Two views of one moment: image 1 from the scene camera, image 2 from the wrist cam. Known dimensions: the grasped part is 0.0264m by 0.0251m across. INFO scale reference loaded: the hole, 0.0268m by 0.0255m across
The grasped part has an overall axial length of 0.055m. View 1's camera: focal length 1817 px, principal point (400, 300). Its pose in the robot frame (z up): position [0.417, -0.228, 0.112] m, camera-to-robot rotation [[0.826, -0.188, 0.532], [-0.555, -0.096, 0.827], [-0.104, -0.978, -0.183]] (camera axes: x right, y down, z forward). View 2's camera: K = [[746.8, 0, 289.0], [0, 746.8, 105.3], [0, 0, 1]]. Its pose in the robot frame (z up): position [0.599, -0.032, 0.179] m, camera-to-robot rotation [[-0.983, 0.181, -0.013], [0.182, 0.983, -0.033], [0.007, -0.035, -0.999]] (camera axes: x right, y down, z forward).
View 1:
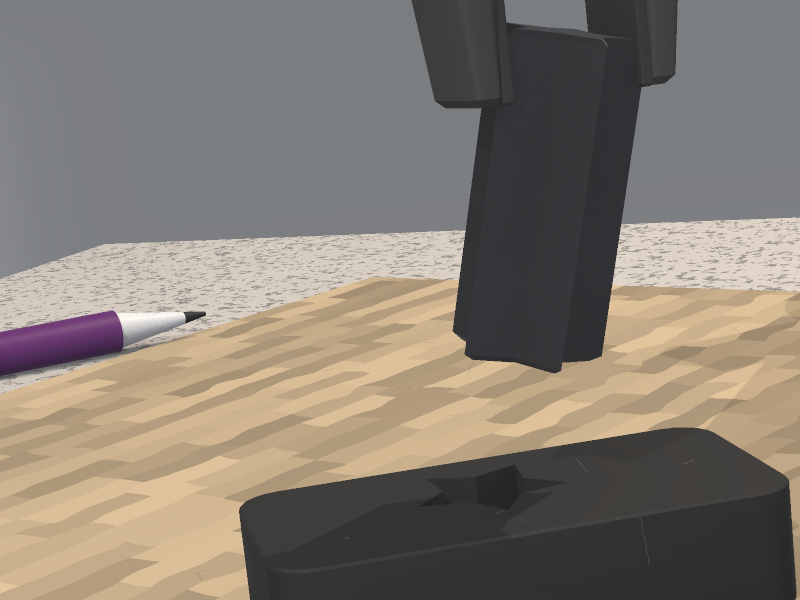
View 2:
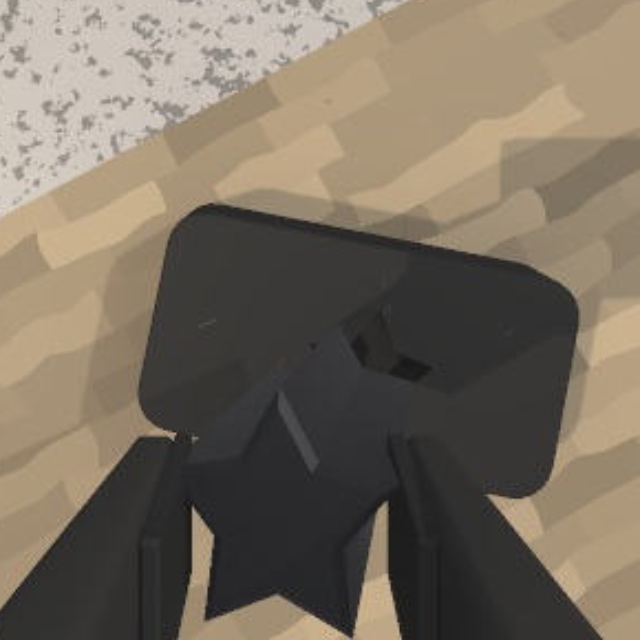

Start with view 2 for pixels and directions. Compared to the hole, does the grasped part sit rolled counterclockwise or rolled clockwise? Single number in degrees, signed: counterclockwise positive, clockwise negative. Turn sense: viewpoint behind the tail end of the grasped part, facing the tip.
11
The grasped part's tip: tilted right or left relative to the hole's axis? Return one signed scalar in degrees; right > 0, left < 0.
9
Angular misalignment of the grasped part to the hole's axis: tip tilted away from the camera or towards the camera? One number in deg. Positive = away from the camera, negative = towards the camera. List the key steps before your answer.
Tip at (338, 401)
50 mm back along its center line: (285, 504)
If it were straight, that would be at (370, 560)
The difference has a component of 71.6 px towards the camera
At about 8.93 px/mm, that's 71.6 / 8.93 = 8.0 mm
Its tail end leans asin(8.0 / 50) = 9° that way, so its tip points away from the camera
Answer: 9
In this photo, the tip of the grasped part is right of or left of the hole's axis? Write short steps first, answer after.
Tip at (338, 401), hole at (367, 376)
Gap along the axis ≈ 22.9 mm
Pushed straight in, it lands at (330, 362)
Its miss has a component of 31.5 px left
Scale that way ≈ 4.75 px/mm
Offset = 31.5 / 4.75 = 6.6 mm
Answer: left
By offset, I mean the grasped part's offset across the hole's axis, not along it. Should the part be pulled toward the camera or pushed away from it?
pushed
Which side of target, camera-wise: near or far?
Near.
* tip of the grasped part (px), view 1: (521, 354)
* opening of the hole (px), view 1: (486, 488)
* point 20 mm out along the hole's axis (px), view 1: (475, 376)
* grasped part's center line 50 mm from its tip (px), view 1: (562, 63)
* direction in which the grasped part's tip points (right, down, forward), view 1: [-0.12, 0.97, 0.21]
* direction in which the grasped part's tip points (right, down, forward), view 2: [0.19, 0.15, 0.97]
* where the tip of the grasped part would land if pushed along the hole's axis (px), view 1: (534, 482)
